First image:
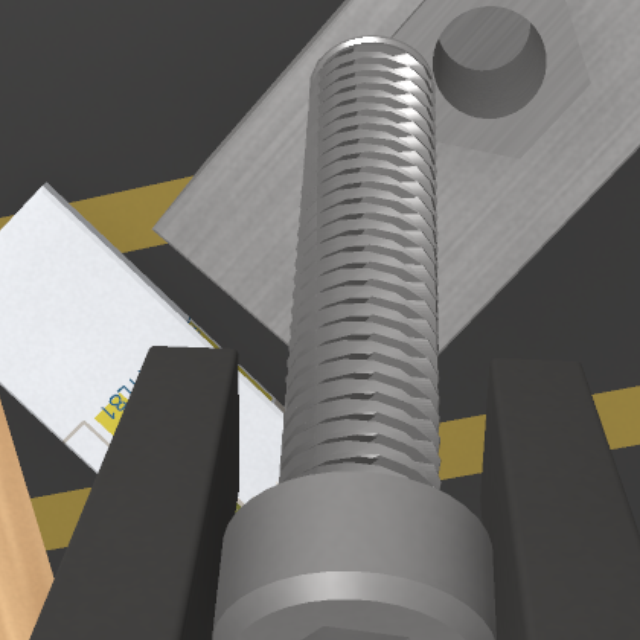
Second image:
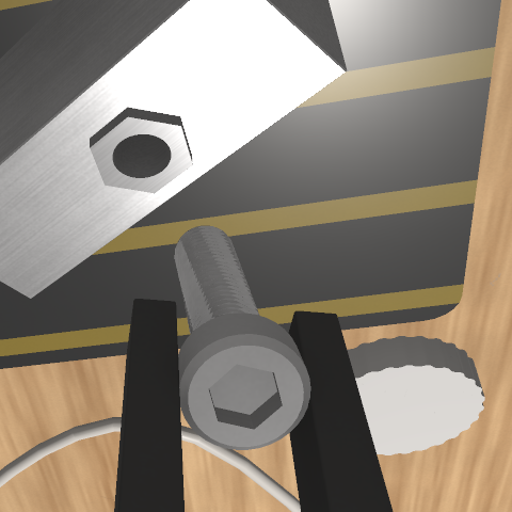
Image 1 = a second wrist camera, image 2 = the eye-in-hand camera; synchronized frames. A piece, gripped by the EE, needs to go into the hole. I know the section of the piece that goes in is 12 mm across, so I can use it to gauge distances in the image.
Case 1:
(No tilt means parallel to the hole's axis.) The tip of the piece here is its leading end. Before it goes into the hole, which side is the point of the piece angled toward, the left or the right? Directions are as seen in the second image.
It's angled toward the left.
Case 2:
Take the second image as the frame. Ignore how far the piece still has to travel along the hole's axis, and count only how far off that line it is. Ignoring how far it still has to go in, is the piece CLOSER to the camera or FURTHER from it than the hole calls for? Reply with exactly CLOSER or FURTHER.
FURTHER
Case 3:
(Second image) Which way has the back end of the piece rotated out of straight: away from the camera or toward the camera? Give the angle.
Toward the camera, 28.2°
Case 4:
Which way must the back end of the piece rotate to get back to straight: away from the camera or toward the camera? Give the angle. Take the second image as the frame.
Away from the camera, 28.2°
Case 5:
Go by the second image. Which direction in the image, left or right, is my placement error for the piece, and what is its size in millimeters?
Right, 11.2 mm
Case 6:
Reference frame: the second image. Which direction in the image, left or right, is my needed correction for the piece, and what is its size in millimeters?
Left, 11.2 mm
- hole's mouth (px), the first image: [489, 63]
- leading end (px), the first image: [372, 83]
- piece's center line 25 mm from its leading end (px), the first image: [366, 265]
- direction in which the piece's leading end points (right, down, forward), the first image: [0.06, -0.68, 0.73]
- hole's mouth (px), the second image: [141, 156]
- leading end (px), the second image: [203, 252]
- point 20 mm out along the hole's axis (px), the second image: [145, 223]
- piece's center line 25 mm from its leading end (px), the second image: [217, 298]
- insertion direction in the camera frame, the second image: [0.04, -0.77, 0.64]
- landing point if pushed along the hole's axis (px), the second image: [194, 163]
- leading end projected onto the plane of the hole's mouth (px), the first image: [385, 47]
